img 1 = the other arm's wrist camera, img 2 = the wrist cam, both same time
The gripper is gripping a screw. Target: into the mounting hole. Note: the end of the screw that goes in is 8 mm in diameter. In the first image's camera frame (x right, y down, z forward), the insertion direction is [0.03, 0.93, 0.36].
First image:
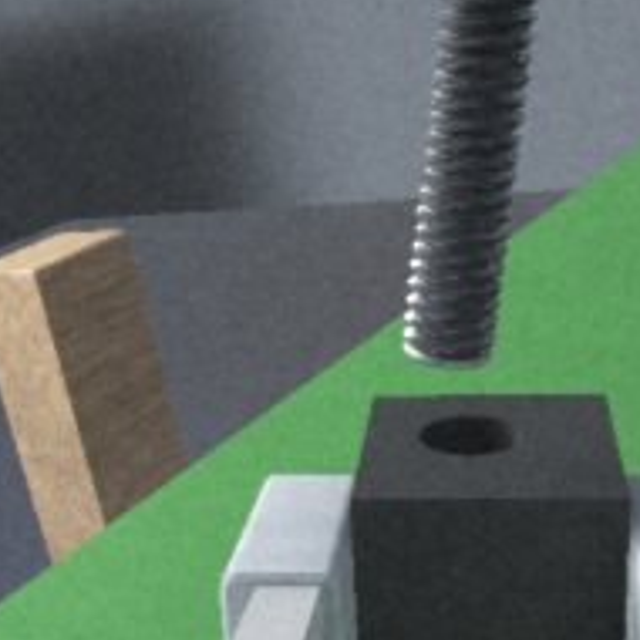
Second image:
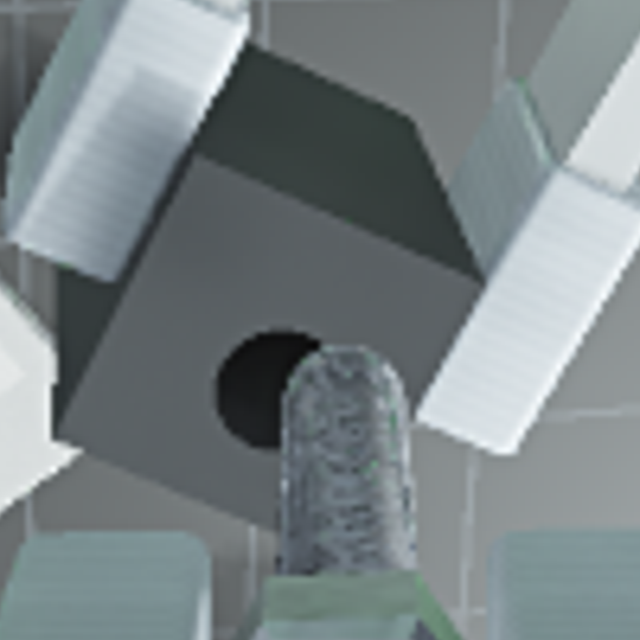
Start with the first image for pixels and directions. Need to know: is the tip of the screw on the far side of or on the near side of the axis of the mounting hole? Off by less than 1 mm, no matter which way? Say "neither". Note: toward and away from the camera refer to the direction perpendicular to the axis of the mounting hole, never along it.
Near side

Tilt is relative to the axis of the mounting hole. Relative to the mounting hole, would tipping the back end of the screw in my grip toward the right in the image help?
No

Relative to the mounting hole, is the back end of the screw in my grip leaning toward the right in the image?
Yes
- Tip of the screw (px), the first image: [447, 353]
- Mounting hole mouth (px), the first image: [469, 434]
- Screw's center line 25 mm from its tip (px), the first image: [483, 52]
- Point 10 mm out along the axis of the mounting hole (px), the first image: [468, 330]
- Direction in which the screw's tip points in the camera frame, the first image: [-0.09, 0.91, 0.40]
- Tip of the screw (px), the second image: [345, 398]
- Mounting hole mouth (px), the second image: [279, 391]
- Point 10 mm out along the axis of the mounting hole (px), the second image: [291, 449]
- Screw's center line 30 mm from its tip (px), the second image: [346, 567]
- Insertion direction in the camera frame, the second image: [-0.03, -0.38, 0.92]
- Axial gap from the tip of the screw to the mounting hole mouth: 9.5 mm
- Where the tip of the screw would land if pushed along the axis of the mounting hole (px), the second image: [331, 345]
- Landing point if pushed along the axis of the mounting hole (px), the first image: [449, 455]

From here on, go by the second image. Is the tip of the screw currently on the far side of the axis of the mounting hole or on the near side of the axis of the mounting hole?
Near side

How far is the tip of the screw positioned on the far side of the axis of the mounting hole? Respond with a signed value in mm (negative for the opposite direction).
-2.5
